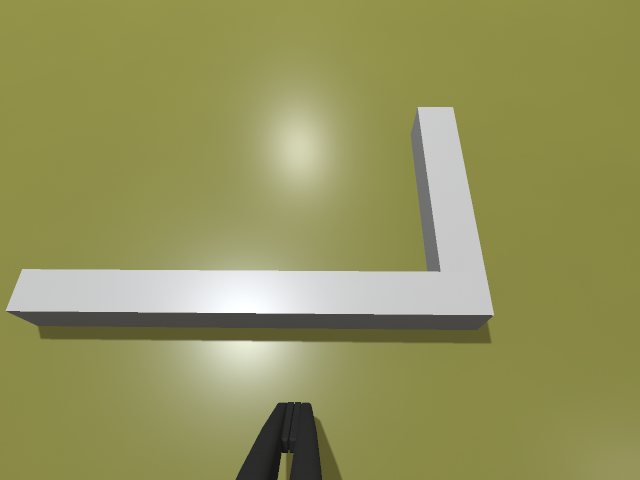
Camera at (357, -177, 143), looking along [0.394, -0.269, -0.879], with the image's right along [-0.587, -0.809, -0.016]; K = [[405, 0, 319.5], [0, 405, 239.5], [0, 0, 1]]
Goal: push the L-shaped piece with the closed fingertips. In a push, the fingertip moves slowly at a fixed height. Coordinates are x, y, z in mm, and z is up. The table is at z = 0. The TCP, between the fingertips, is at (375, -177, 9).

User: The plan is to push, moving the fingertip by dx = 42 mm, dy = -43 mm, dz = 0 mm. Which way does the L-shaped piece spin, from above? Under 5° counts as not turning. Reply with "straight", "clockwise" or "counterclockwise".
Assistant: straight

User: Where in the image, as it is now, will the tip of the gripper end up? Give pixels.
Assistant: (326, 237)

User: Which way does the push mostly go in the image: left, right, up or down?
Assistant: up

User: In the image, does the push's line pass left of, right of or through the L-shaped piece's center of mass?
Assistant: Through it

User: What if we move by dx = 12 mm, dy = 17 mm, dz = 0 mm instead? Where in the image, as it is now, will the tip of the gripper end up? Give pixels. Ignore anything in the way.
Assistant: (227, 409)

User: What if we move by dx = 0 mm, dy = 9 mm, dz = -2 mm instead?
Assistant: (269, 427)
